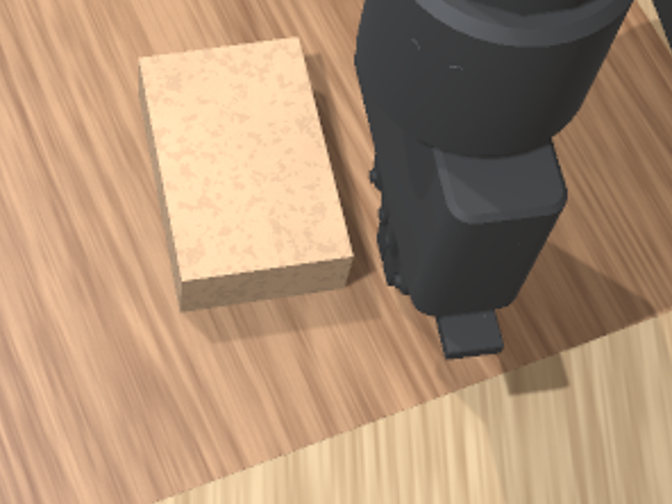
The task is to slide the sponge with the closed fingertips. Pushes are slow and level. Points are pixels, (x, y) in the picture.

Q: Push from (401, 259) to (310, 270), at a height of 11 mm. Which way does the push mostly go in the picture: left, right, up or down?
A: left

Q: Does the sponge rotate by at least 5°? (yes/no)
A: yes
